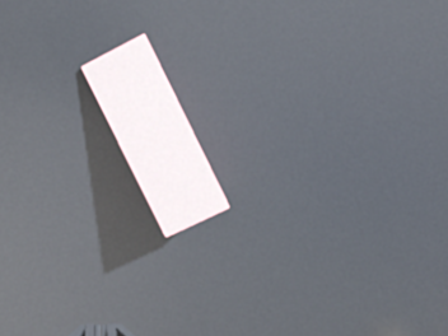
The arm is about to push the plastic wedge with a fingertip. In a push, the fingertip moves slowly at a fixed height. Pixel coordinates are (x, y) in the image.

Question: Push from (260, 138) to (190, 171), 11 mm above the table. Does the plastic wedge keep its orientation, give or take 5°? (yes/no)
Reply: no

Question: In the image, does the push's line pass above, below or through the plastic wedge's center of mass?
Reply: Below it

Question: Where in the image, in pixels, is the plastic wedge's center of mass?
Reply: (164, 155)
